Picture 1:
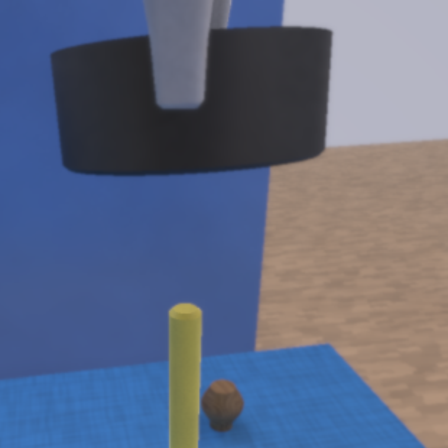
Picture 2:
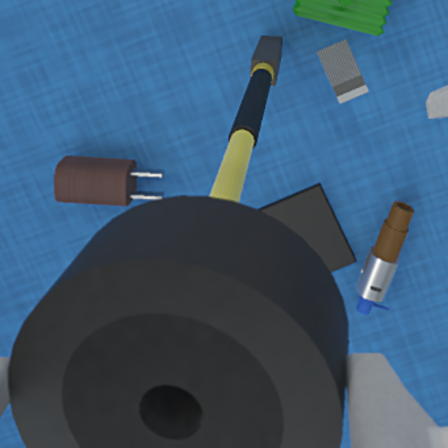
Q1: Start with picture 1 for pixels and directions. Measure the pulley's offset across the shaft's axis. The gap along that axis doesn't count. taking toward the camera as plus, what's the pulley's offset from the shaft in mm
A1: +4 mm
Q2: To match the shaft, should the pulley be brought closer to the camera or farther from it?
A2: Farther
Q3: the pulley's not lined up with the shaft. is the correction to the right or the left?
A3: to the left
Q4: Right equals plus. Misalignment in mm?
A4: 1 mm
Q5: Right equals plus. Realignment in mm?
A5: -1 mm
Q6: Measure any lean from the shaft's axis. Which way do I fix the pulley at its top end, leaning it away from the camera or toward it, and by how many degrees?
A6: Toward the camera, 6.7°
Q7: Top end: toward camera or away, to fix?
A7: toward
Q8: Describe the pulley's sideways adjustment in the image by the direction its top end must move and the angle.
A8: Right, 2.4°
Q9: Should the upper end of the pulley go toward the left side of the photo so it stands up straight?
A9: No
